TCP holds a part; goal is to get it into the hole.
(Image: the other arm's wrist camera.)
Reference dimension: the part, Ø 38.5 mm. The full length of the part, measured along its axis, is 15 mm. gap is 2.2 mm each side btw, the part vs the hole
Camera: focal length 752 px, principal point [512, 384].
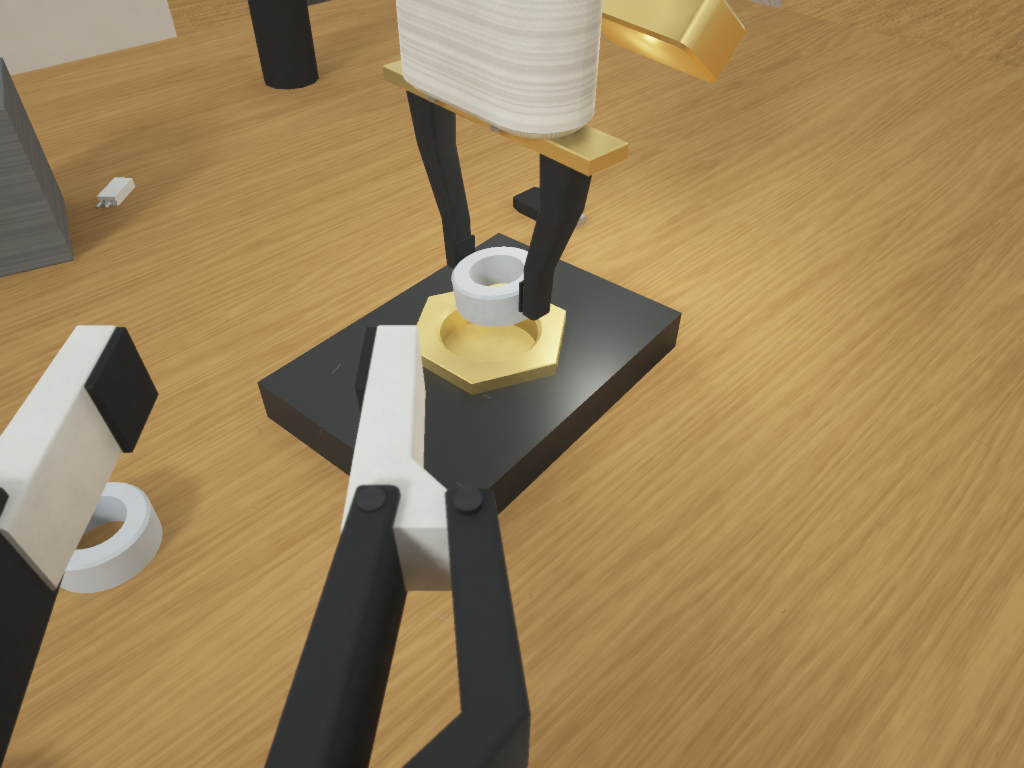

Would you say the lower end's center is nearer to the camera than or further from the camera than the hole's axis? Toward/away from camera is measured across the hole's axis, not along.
further
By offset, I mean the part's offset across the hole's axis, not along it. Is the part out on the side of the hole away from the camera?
Yes
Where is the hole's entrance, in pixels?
[488, 327]
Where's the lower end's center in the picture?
[500, 299]
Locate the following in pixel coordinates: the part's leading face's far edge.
[499, 273]
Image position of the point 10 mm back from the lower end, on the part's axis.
[497, 279]
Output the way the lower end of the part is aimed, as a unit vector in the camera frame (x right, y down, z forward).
[0.10, 0.74, 0.67]
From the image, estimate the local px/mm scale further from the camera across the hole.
1.4
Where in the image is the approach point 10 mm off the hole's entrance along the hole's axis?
[488, 309]
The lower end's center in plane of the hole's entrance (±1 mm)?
no
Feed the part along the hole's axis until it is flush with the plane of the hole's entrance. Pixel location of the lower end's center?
[500, 320]
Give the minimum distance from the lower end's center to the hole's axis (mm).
7.2
